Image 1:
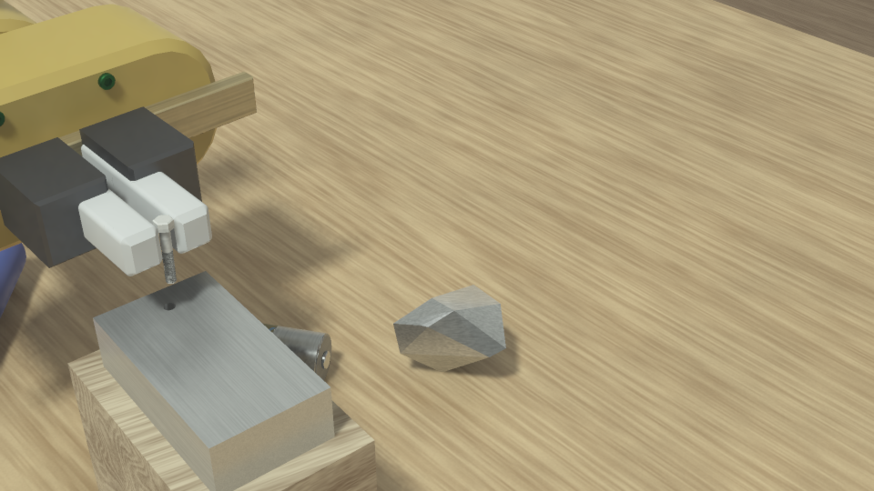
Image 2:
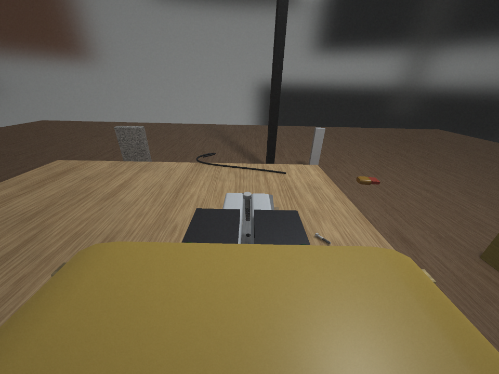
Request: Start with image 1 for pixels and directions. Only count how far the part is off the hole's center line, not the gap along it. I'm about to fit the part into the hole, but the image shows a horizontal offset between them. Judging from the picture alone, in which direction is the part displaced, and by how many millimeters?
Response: Right, 2 mm.
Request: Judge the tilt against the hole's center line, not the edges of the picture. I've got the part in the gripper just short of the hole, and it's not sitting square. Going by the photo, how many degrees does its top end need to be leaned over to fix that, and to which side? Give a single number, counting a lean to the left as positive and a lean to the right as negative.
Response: 2°
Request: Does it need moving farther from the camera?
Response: Yes.
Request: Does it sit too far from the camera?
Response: No.
